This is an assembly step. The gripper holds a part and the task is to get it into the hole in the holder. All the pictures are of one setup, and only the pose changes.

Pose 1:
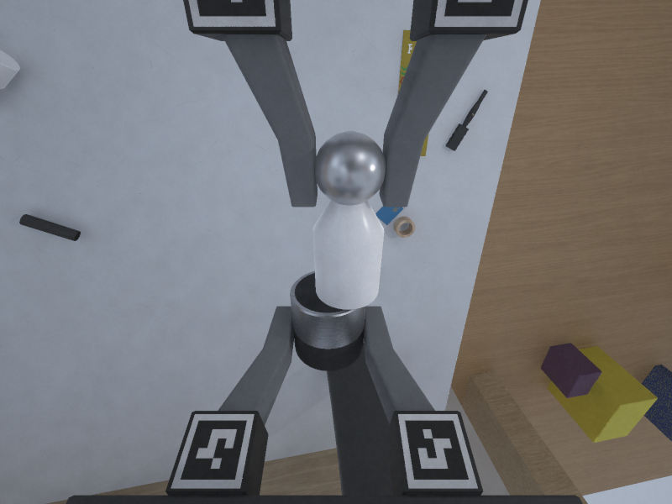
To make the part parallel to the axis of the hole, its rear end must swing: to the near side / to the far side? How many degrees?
Far side, 2°
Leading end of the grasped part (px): [346, 288]
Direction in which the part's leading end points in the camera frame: [0.00, 0.84, 0.54]

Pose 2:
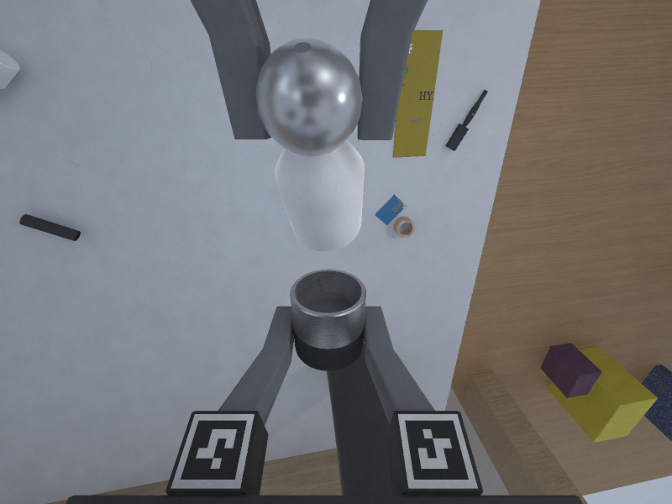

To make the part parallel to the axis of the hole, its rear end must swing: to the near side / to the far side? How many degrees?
Far side, 33°
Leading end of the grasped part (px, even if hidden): [326, 221]
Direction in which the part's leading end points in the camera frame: [0.05, 0.44, 0.90]
